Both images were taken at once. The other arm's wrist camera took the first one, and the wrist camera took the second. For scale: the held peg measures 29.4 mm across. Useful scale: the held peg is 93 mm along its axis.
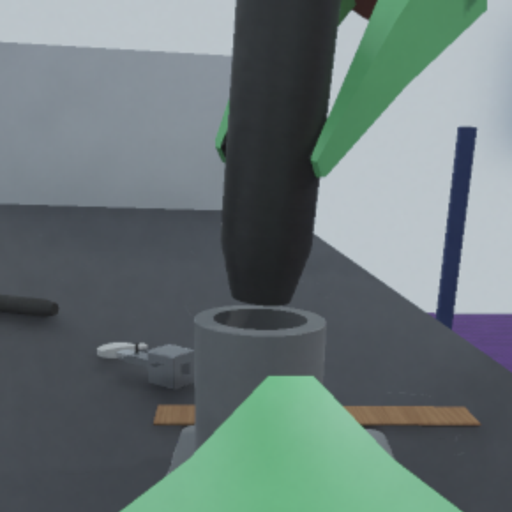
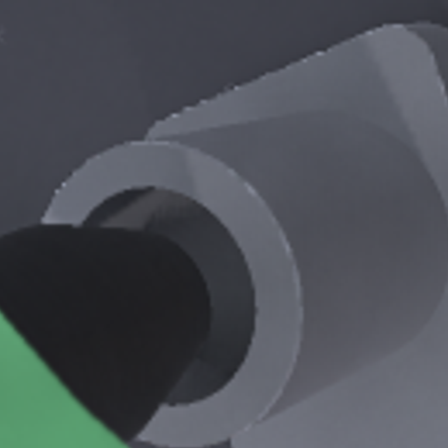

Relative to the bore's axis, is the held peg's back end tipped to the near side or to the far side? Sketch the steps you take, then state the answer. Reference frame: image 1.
If it were straight, the held peg would be seen about 79° from end-on
It's seen about 76° from end-on
Its back end leans 79 - 76 = 3° to the near side, so its tip points to the far side
So: Near side
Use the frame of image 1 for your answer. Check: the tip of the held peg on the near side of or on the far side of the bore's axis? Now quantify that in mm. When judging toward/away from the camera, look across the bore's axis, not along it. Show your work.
Image 1: tip at (261, 298), bore at (260, 318)
Image 2: tip at (146, 300), bore at (154, 297)
Let g be the gap along the axis, d the offset away from image 1's camera, and s the offset to the right in image 1
s ≈ 0.0 mm
In image 1 it looks 6.7 mm out along the axis: 0.98 g + 0.22 d = 6.7
In image 2 it looks 1.0 mm out along the axis: 0.58 g - 0.81 d + 0.02 s = 1.0
Solving: g = 6.1 mm, d = 3.2 mm
So: 3.2 mm to the far side
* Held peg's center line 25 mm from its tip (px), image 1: (268, 220)
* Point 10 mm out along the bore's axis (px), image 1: (261, 288)
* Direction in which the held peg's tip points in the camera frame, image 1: [-0.11, 0.91, 0.40]
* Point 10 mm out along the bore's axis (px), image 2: (112, 311)
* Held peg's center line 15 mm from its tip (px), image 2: (77, 332)
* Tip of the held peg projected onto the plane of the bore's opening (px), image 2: (172, 292)
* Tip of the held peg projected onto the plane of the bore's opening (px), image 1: (260, 316)
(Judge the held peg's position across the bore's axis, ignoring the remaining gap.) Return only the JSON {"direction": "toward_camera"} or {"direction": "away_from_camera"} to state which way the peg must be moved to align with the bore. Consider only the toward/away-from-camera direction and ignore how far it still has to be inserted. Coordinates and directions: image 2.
{"direction": "away_from_camera"}
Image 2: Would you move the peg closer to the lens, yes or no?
No
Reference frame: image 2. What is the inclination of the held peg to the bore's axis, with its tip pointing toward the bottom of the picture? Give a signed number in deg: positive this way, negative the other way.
-4
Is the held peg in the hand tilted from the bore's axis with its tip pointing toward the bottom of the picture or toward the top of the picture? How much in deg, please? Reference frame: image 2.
4 degrees up
